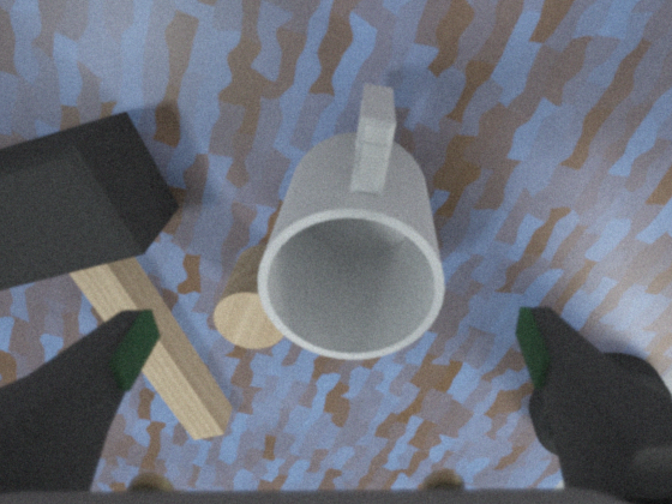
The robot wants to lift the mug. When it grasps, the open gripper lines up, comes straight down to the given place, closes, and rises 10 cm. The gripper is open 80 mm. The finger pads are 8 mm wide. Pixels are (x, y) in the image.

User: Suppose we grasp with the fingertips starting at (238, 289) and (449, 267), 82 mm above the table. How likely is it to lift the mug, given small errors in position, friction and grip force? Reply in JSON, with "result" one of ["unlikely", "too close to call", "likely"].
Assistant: {"result": "too close to call"}
